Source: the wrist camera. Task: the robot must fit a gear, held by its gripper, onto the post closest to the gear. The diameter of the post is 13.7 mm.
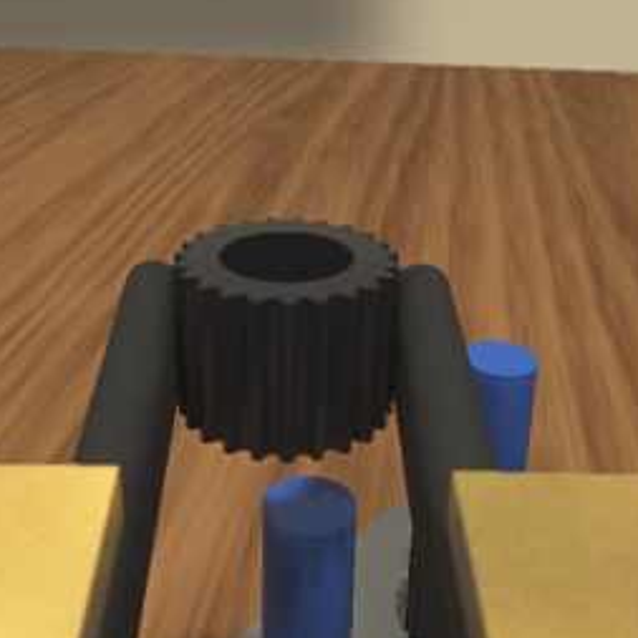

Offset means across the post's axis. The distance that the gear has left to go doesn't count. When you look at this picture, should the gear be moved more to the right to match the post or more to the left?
right

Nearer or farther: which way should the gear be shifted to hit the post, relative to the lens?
Farther

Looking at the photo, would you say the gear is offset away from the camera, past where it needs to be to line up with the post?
No
